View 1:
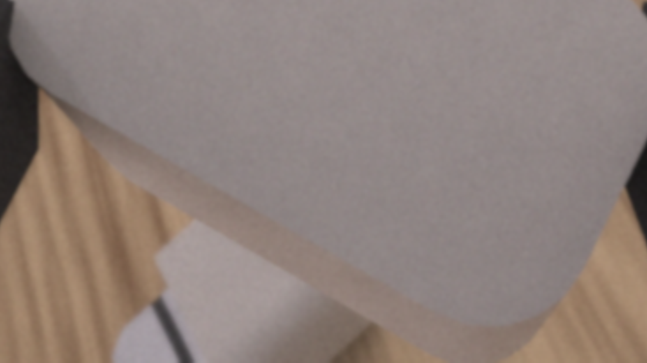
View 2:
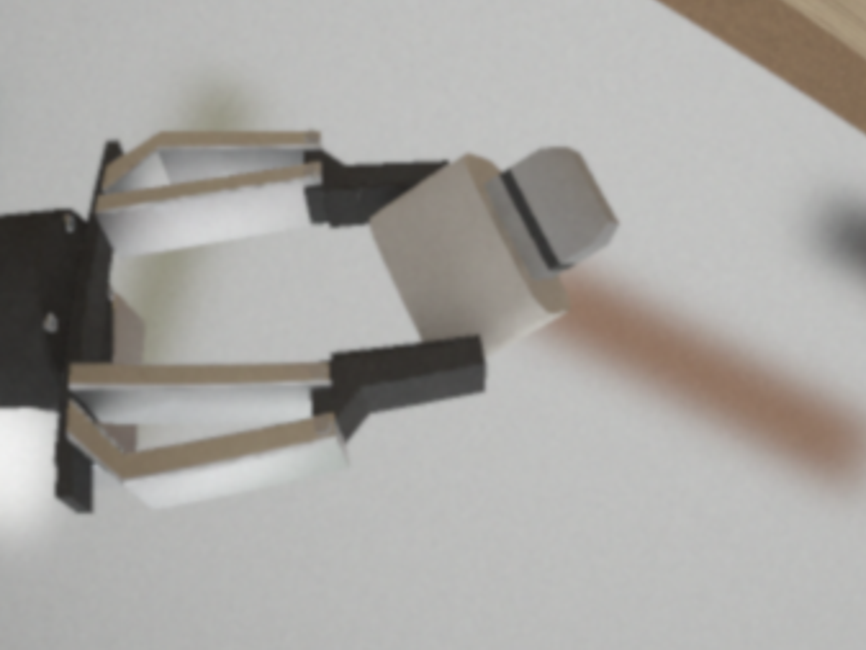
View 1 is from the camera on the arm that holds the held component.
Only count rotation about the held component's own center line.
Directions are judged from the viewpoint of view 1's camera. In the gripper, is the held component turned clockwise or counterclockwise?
clockwise
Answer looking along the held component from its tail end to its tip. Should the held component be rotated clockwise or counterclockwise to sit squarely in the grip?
counterclockwise
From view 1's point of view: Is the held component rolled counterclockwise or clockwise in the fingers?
clockwise
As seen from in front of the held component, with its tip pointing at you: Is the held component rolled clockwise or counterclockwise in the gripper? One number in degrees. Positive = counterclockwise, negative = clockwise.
+26
